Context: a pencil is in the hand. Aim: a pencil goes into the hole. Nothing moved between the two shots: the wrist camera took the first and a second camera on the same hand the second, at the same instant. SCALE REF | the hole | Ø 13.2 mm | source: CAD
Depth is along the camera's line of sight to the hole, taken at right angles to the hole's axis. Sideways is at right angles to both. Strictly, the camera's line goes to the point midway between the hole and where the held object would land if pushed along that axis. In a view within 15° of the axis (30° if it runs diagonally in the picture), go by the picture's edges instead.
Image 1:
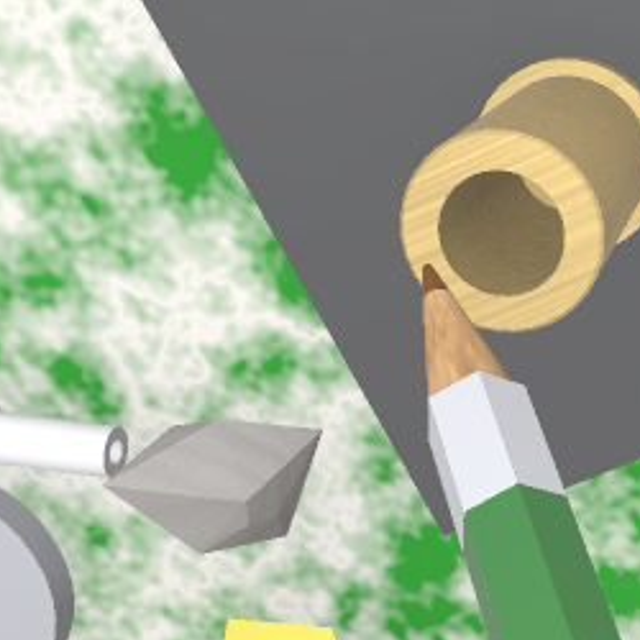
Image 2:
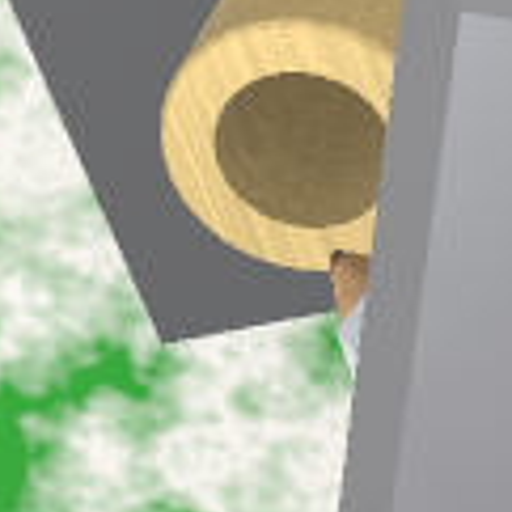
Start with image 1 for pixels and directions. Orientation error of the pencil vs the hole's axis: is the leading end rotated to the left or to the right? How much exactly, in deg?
23° left
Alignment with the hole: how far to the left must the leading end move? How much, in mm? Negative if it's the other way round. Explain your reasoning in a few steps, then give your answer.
Leading end at [427, 267], hole at [501, 234]
Gap along the axis ≈ 1.4 mm
Pushed straight in, it lands at [430, 264]
Its miss has a component of 73.1 px to the left
Scale that way ≈ 9.54 px/mm
Offset = 73.1 / 9.54 = 7.7 mm
So: -7.7
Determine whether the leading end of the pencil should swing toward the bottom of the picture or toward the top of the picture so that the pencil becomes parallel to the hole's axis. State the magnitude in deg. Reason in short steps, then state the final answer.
Leading end at [427, 267]
30 mm back along its center line: [496, 471]
If it were straight, that would be at [333, 359]
The difference has a component of 130.8 px toward the bottom of the picture
At about 10.85 px/mm, that's 130.8 / 10.85 = 12.1 mm
Its rear end leans asin(12.1 / 30) = 24° that way, so its leading end points toward the top of the picture
So: 24° down
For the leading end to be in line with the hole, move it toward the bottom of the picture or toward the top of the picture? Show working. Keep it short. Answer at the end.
Leading end at [427, 267], hole at [501, 234]
Gap along the axis ≈ 1.4 mm
Pushed straight in, it lands at [430, 264]
Its miss has a component of 30.8 px toward the bottom of the picture
Scale that way ≈ 9.49 px/mm
Offset = 30.8 / 9.49 = 3.2 mm
So: Up
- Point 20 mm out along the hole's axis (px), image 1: [454, 286]
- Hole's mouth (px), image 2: [304, 151]
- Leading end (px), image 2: [336, 257]
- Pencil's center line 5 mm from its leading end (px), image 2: [352, 273]
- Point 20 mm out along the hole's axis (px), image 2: [224, 323]
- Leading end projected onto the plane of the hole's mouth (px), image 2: [340, 245]
